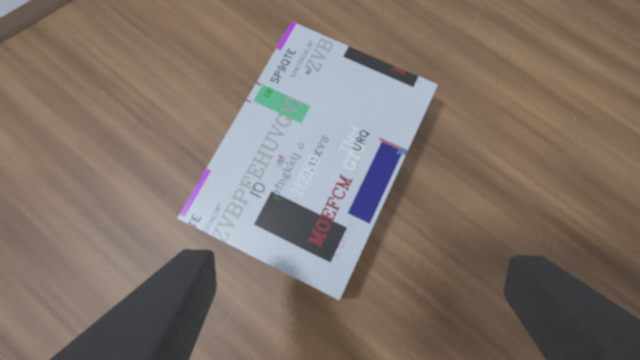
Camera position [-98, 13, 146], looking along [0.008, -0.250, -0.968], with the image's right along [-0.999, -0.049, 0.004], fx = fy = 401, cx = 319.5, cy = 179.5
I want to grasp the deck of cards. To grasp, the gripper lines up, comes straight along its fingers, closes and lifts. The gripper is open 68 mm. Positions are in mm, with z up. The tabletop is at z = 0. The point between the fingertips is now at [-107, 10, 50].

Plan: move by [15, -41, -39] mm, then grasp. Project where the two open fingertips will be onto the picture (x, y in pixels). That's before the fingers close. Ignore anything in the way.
[214, 153] and [406, 156]

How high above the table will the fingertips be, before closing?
11 mm

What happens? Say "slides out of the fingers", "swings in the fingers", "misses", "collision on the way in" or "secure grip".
collision on the way in

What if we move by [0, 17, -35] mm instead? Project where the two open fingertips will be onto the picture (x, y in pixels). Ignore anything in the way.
[237, 328] and [458, 332]

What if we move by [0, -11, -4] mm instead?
[223, 225] and [495, 230]

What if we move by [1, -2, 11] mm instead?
[199, 257] and [524, 262]
